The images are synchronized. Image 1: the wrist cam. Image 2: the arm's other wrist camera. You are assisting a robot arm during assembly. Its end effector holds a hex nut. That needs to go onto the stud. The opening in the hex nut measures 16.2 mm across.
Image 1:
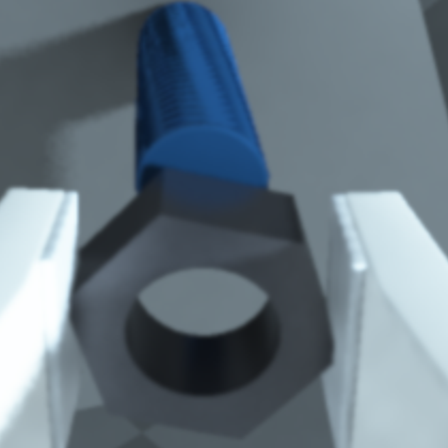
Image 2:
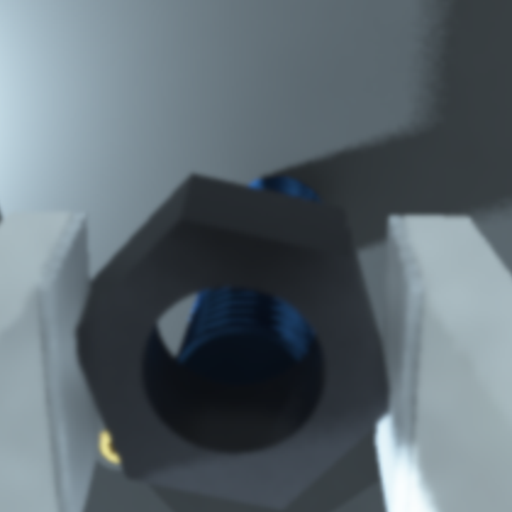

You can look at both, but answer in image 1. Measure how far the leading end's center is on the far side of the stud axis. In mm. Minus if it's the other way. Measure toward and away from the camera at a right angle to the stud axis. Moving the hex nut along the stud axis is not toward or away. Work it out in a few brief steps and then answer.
Image 1: leading end at [203, 276], stud at [202, 186]
Image 2: leading end at [238, 311], stud at [241, 396]
Let g be the gap along the axis, d the offset away from image 1's camera, and s the offset to the right in image 1
s ≈ -1.2 mm
In image 1 it looks 10.8 mm out along the axis: 0.42 g + 0.91 d + 0.01 s = 10.8
In image 2 it looks -8.1 mm out along the axis: 0.44 g - 0.85 d + 0.27 s = -8.1
Solving: g = 2.8 mm, d = 10.6 mm
Answer: 10.6
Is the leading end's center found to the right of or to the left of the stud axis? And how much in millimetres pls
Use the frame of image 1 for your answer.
left, 1.2 mm
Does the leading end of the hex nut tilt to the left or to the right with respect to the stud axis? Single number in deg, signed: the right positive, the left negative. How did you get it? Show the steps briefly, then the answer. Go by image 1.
Leading end at [203, 276]
10 mm back along its center line: [202, 318]
If it were straight, that would be at [208, 321]
The difference has a component of 5.4 px to the left
At about 9.38 px/mm, that's 5.4 / 9.38 = 0.6 mm
Its back end leans asin(0.6 / 10) = 3° that way, so its leading end points to the right
Answer: 3
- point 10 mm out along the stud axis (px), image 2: [232, 442]
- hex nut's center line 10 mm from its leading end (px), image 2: [234, 355]
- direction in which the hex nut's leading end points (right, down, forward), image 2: [-0.10, -0.42, 0.90]
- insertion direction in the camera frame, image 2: [-0.04, -0.39, 0.92]
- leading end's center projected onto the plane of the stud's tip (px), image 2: [240, 300]
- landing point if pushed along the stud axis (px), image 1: [201, 265]
